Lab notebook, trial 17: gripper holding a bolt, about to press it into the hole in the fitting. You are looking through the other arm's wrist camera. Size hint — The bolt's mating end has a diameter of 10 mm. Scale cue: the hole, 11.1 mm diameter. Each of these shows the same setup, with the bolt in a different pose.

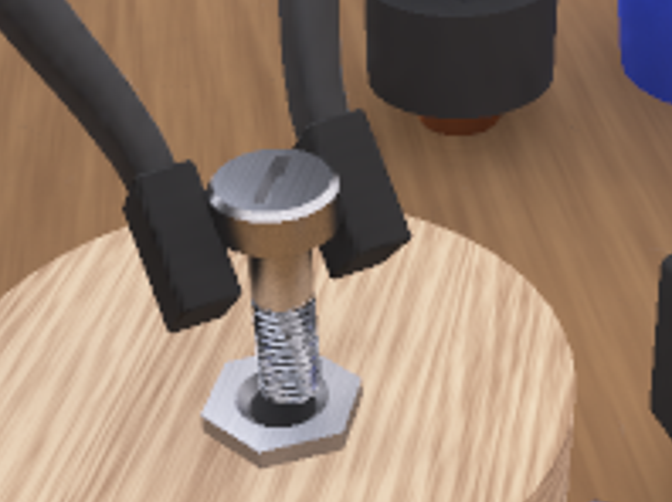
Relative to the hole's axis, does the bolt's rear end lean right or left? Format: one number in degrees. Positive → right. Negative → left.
0
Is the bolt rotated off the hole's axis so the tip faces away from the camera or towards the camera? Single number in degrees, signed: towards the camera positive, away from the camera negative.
0
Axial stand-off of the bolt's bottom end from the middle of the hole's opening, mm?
2.0 mm

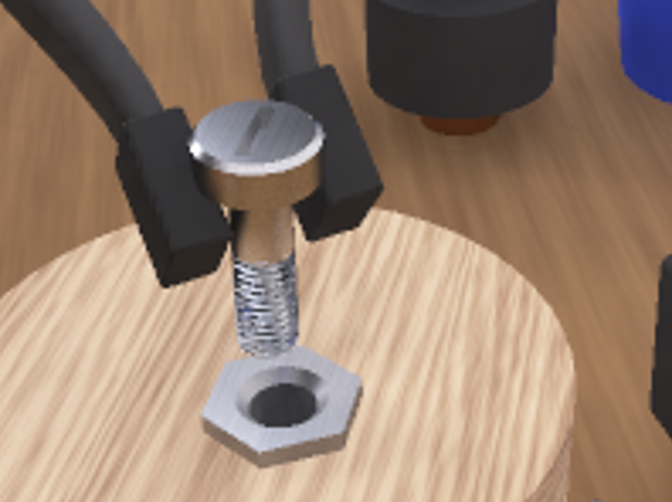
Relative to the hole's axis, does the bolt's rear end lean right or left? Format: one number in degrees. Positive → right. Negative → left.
2
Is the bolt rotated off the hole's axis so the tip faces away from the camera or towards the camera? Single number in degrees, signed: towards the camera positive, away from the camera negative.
-2
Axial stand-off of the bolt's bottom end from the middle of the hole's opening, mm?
8.5 mm

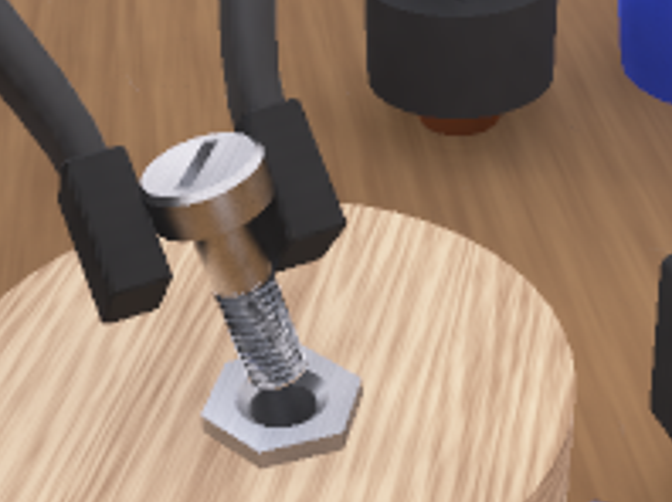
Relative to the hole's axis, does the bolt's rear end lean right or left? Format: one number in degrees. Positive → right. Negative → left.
-13
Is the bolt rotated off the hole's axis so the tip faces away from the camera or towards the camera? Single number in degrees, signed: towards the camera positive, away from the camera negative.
4
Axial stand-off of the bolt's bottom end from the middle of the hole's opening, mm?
5.1 mm

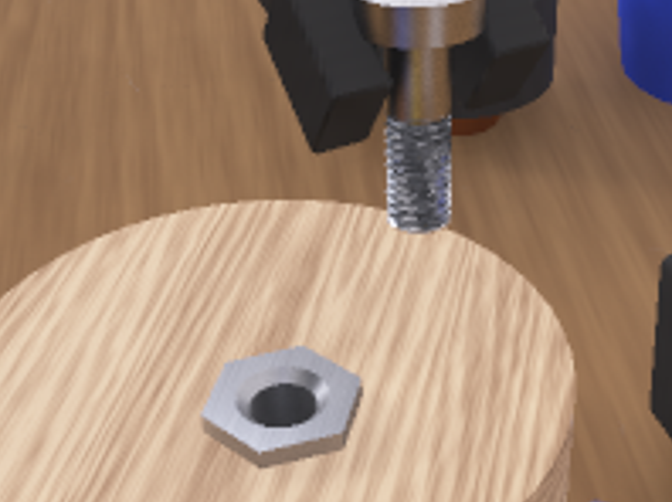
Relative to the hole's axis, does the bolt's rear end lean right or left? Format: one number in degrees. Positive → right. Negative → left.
1
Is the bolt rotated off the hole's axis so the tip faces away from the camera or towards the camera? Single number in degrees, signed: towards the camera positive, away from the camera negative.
5
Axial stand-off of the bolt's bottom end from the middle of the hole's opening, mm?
24.4 mm

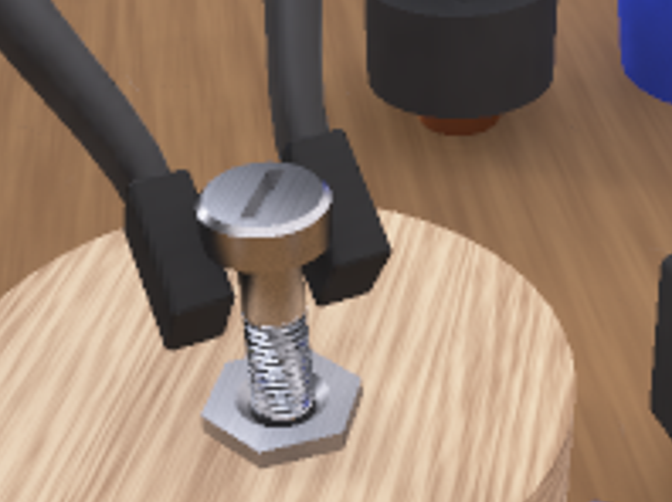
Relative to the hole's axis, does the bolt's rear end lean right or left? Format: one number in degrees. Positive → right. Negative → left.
0
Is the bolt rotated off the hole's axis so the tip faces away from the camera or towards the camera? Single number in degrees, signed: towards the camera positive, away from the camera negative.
0
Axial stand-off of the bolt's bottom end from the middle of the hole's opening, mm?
2.4 mm

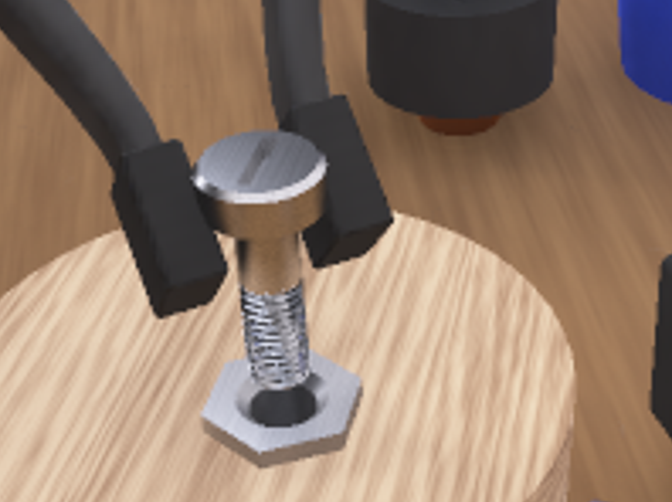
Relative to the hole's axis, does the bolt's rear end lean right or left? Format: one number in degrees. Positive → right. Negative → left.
0
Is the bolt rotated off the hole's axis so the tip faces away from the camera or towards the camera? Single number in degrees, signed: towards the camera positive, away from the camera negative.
0
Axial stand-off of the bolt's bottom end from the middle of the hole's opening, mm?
5.3 mm

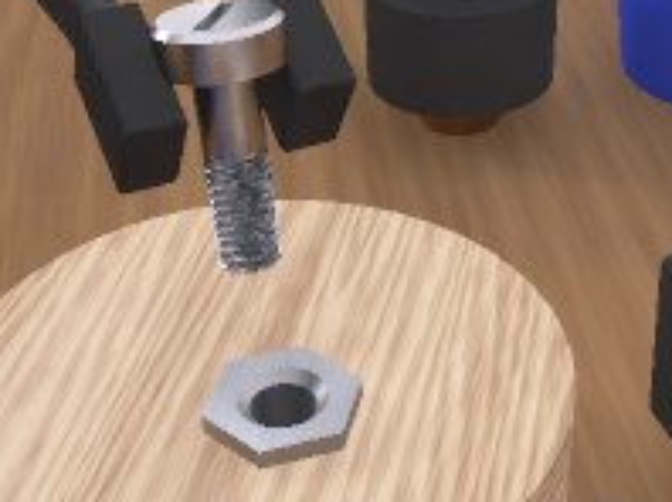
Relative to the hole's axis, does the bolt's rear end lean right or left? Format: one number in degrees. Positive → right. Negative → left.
-2
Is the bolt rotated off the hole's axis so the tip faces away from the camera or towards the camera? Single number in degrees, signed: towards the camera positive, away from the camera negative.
9
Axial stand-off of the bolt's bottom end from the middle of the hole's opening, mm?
22.0 mm

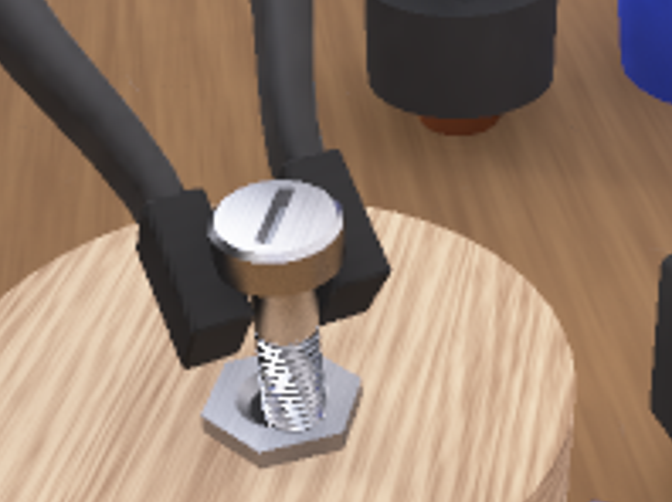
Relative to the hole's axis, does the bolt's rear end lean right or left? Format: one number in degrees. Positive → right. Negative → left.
0
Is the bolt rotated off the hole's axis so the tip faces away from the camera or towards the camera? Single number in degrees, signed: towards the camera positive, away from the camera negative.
-3
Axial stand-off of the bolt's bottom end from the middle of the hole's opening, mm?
0.4 mm
